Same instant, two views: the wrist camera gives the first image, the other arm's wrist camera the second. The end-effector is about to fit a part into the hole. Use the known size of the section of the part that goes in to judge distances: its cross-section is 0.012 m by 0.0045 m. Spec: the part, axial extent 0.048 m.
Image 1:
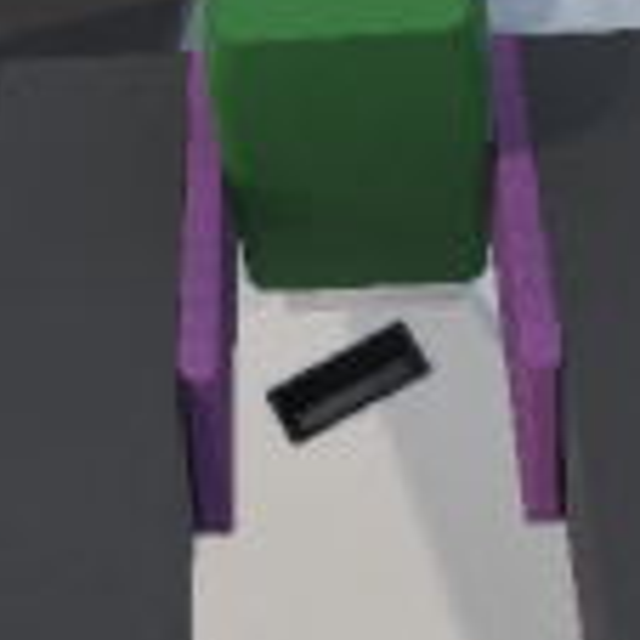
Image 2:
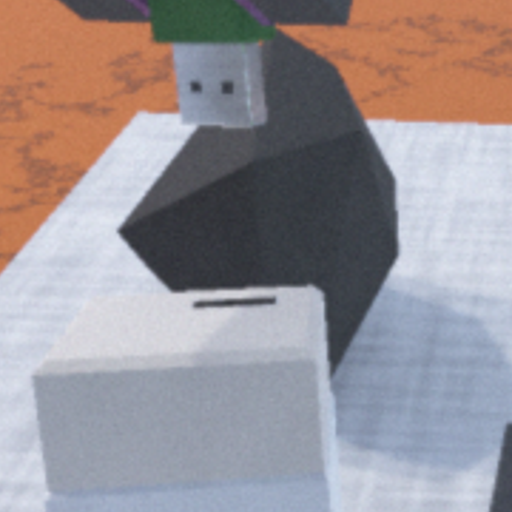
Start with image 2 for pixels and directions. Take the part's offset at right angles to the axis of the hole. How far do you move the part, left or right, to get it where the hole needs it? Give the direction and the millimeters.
0.8 mm left
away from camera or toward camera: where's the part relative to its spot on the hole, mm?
toward camera, 3.1 mm
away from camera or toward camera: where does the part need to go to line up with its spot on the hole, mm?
away from camera, 3.1 mm
